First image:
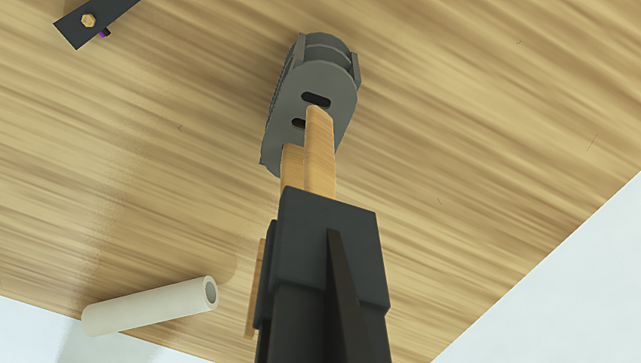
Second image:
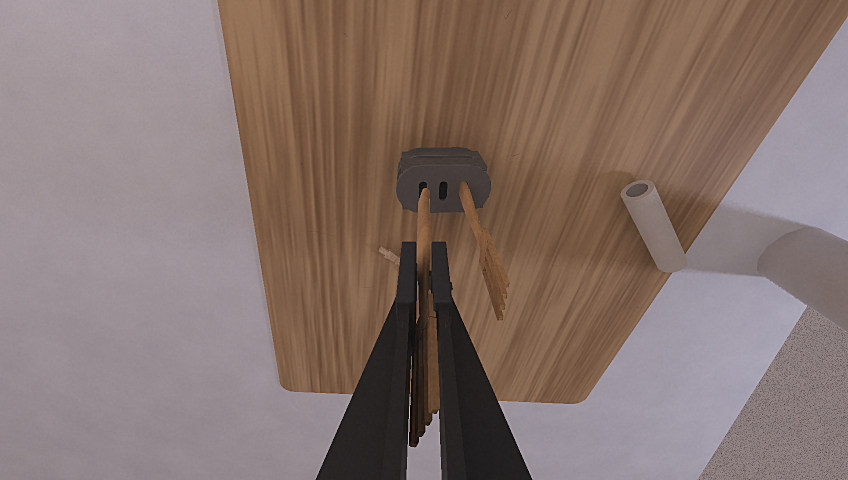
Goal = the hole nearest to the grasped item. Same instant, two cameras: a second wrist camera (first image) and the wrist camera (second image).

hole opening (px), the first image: (315, 100)
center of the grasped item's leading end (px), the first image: (319, 111)
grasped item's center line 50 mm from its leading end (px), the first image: (319, 178)
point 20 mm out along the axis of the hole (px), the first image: (315, 123)
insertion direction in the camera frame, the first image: [0.01, -0.57, 0.82]
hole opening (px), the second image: (423, 191)
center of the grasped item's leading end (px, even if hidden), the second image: (423, 194)
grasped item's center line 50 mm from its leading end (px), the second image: (423, 238)
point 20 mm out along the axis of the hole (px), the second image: (424, 205)
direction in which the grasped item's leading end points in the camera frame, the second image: [0.00, -0.53, 0.84]
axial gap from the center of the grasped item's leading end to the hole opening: 8.4 mm
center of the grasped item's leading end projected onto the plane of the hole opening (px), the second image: (423, 188)
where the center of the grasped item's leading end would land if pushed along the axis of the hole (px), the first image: (319, 102)

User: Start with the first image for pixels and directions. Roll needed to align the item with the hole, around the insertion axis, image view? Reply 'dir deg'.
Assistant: ccw 18

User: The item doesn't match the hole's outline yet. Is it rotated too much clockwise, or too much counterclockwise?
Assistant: It's rotated too much clockwise.

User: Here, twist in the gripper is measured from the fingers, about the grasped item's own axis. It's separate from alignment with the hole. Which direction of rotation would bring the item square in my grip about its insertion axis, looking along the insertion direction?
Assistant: Counterclockwise

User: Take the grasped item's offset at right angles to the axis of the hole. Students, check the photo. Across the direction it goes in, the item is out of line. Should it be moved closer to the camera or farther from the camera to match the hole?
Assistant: Closer

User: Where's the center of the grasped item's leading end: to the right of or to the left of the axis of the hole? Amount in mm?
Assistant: right, 1.6 mm

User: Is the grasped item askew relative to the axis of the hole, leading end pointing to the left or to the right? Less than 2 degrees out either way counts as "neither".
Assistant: neither

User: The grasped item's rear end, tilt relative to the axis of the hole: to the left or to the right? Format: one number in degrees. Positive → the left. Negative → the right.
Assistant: 0

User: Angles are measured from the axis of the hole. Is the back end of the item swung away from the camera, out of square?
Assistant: No

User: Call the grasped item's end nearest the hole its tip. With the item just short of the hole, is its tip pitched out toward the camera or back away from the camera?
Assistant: Back away from the camera

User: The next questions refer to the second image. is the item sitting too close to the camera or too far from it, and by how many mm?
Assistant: too close to the camera, 1.8 mm

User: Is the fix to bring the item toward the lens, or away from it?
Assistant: Away from the lens, 1.8 mm.
